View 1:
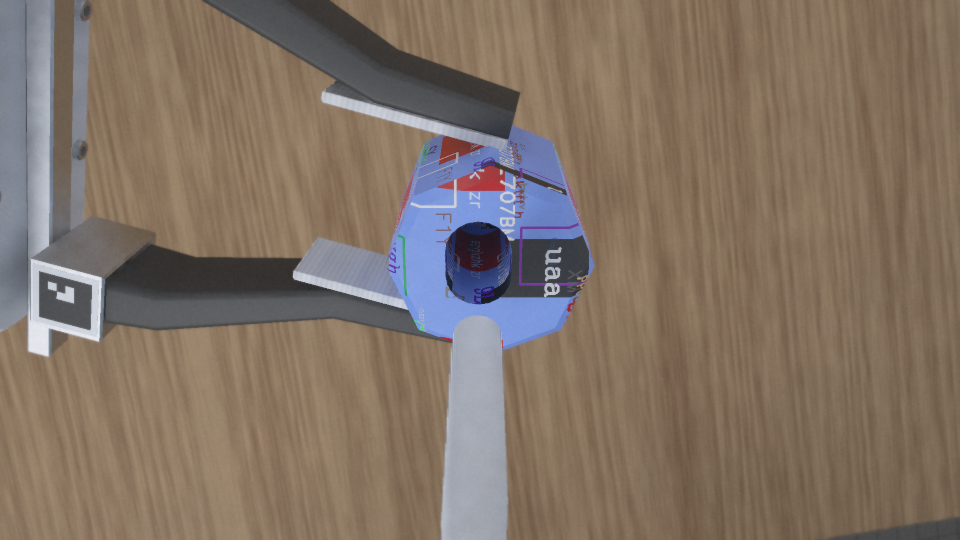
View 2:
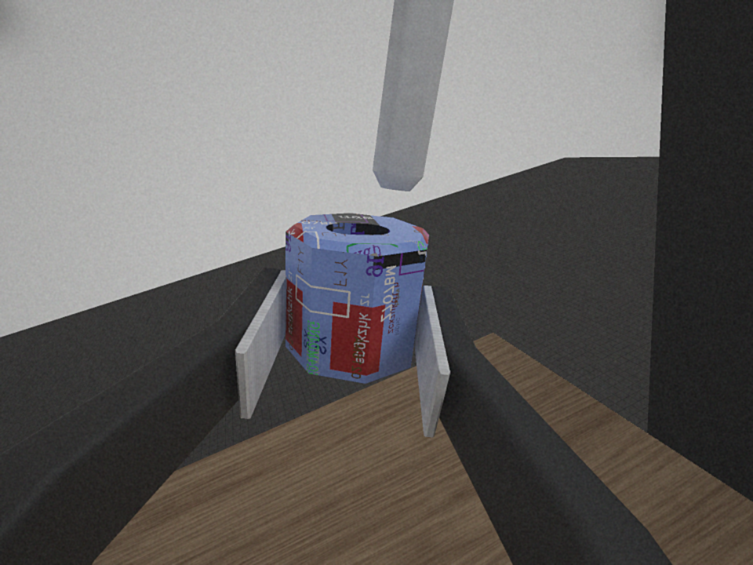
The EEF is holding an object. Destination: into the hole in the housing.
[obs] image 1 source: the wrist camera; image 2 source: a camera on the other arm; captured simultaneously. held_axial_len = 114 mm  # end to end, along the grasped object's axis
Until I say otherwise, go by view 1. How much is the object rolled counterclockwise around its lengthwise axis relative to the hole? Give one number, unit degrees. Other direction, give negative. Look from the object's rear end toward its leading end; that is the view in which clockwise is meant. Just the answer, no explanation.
-6
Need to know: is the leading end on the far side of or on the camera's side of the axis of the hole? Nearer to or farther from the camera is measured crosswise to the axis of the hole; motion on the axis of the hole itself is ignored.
far side
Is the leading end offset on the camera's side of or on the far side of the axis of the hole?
far side
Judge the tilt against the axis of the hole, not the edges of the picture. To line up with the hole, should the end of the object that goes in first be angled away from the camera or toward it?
away
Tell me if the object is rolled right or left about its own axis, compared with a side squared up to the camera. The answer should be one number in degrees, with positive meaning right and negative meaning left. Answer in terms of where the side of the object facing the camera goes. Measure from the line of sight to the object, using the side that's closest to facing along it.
+6
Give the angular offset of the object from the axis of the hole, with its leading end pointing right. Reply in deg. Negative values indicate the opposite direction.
0
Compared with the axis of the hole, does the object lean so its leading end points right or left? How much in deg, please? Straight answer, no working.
0 degrees
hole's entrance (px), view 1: (478, 264)
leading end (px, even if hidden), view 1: (476, 334)
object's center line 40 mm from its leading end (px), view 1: (474, 490)
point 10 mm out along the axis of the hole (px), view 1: (478, 287)
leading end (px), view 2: (395, 188)
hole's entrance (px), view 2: (358, 228)
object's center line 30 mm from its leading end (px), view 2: (414, 61)
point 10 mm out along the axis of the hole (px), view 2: (360, 191)
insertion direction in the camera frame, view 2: [-0.08, 0.93, 0.36]
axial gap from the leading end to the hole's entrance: 11.1 mm
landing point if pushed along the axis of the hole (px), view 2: (391, 230)
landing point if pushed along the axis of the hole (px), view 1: (476, 306)
